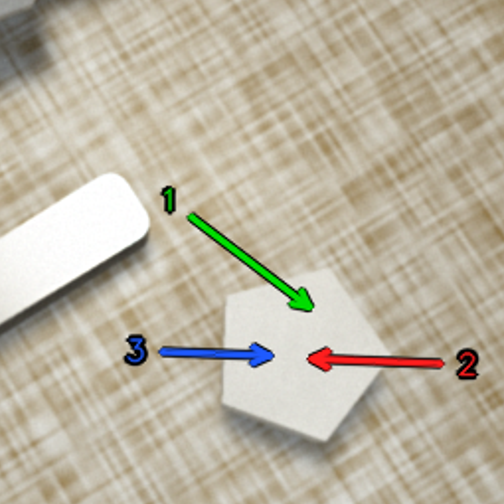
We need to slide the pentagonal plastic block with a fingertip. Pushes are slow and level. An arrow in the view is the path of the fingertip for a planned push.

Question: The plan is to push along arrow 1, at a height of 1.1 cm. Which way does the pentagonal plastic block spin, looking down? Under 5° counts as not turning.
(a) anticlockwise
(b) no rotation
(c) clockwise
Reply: c
